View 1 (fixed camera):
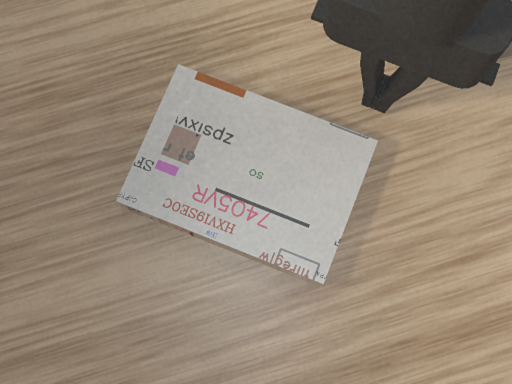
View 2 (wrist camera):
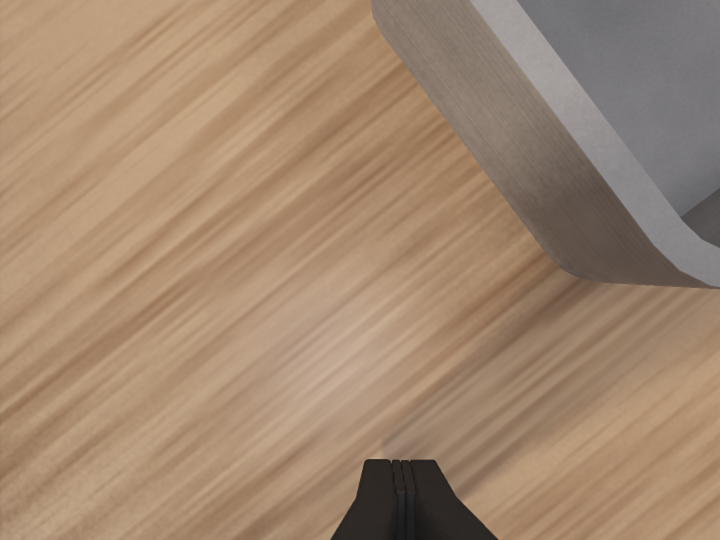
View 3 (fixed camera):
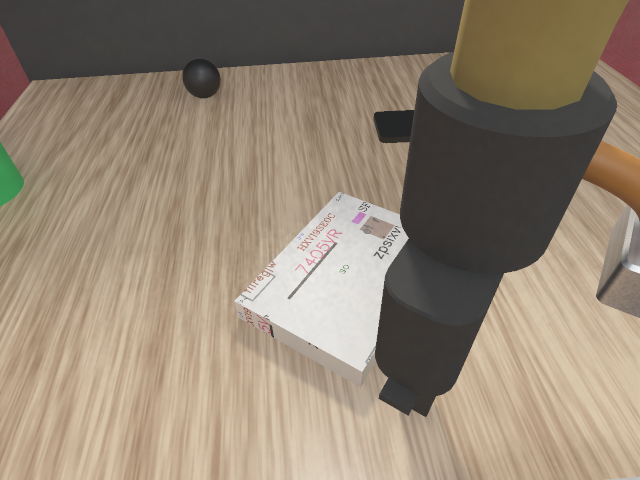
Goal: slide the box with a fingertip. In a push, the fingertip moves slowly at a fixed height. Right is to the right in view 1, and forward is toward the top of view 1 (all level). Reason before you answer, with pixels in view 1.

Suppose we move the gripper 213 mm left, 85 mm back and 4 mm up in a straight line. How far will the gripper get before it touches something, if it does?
Path of the gripper's tip: (377, 97) to (109, 197)
Height above the table: 7 mm to 11 mm
After 43 mm, a finger hits the box at (313, 116).
Answer: About 43 mm
